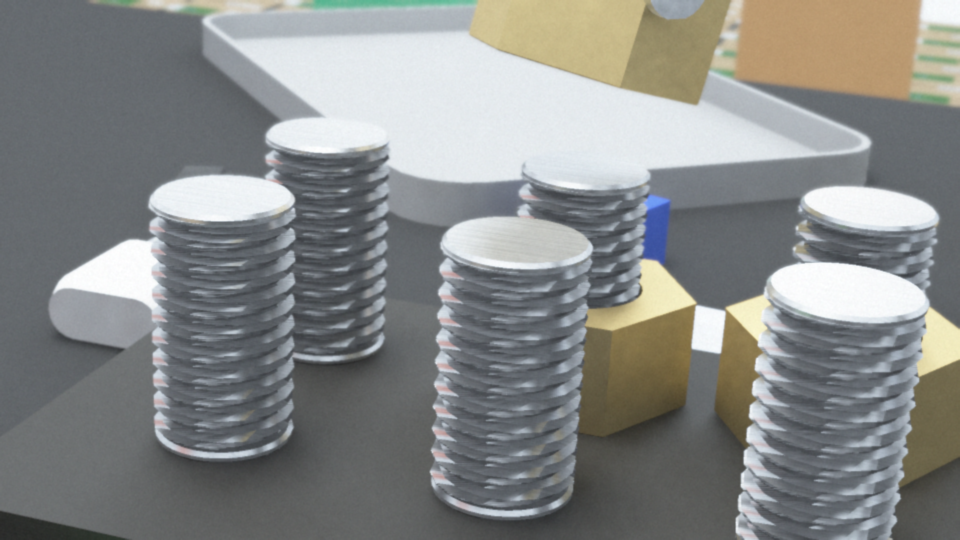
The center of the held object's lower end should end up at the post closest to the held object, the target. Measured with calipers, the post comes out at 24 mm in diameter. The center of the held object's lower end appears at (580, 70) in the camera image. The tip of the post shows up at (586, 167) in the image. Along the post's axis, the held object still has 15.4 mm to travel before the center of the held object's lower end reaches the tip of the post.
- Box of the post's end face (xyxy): [525, 150, 646, 185]
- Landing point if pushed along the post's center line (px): (574, 152)
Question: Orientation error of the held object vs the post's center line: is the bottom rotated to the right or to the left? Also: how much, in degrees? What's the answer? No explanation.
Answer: Left, 13 degrees
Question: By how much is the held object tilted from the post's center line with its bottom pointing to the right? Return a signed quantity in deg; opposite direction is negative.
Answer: -13
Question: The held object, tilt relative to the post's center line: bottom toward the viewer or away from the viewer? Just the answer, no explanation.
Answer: Toward
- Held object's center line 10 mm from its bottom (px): (597, 16)
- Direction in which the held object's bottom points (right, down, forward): [-0.28, 0.94, 0.19]
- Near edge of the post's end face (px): (584, 184)
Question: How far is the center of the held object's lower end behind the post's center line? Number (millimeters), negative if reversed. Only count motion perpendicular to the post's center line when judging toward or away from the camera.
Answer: +10
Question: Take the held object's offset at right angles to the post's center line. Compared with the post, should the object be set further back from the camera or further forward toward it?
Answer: Further forward
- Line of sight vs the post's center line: 74 degrees
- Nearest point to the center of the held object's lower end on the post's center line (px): (592, 82)
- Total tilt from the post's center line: 16 degrees
